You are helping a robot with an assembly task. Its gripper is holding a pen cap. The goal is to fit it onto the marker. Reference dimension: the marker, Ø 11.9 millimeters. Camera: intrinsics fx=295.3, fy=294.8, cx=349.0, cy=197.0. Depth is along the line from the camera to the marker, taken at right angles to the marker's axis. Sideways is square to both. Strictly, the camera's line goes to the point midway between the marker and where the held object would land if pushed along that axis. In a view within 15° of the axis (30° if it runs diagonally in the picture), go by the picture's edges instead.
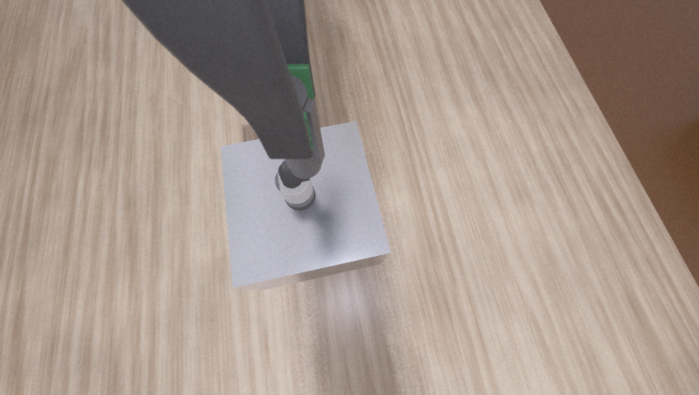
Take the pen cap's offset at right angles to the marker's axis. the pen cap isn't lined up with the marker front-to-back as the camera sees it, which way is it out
forward, toward the camera

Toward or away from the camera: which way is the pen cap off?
Toward the camera

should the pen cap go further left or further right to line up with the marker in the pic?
further left
